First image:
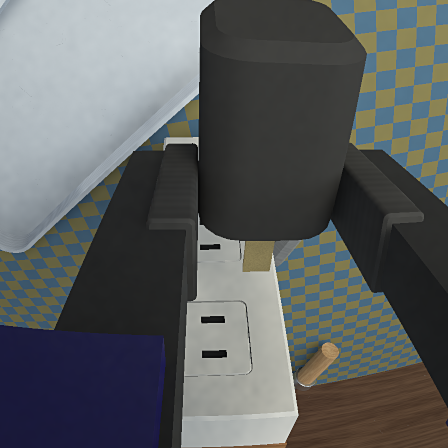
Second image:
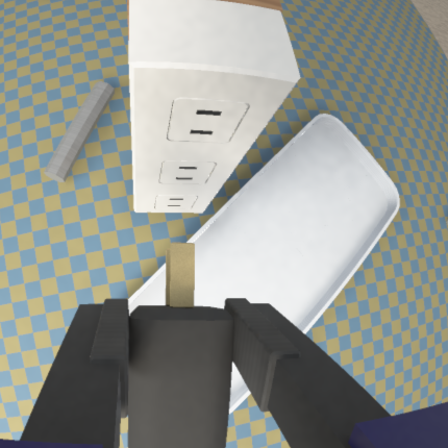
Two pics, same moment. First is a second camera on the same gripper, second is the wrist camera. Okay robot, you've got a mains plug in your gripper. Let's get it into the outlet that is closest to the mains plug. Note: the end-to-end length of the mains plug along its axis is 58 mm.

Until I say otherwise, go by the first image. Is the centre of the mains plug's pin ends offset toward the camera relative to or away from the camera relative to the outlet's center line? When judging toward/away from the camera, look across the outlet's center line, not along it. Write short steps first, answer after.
The first image: tip at [253, 250], outlet at [213, 336]
The second image: tip at [179, 246], outlet at [204, 123]
Let g be the gap along the axis, d the offset away from the first image's camera, and s the offset to the right in the first image
s ≈ 9.2 mm
In the first image it looks 21.1 mm out along the axis: 0.51 g + 0.86 d - 0.05 s = 21.1
In the second image it looks 33.5 mm out along the axis: 0.87 g + 0.47 d - 0.17 s = 33.5
Solving: g = 39.4 mm, d = 1.7 mm
Final answer: away
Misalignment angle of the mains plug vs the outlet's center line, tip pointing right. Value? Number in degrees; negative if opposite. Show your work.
Tip at [253, 250]
50 mm back along its center line: [275, 57]
If it were straight, that would be at [270, 60]
The difference has a component of 4.9 px right
At about 5.53 px/mm, that's 4.9 / 5.53 = 0.9 mm
Its back end leans asin(0.9 / 50) = 1° that way, so its tip points left
Final answer: -1
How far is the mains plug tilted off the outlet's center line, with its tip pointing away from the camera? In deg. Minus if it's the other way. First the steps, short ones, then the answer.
If it were straight, the mains plug would be seen about 42° from end-on
It's seen about 44° from end-on
Its back end leans 44 - 42 = 2° away from the camera, so its tip points toward the camera
Final answer: -2
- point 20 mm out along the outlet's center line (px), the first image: [214, 299]
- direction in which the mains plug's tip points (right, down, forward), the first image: [-0.02, 0.83, 0.56]
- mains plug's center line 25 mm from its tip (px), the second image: [178, 334]
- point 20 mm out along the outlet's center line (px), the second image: [209, 181]
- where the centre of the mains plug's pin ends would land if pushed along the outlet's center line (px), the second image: [174, 122]
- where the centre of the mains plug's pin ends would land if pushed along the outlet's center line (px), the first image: [243, 333]
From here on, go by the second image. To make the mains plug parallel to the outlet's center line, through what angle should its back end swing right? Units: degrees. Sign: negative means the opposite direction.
+1
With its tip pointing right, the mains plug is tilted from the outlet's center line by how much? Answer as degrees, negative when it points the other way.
+1
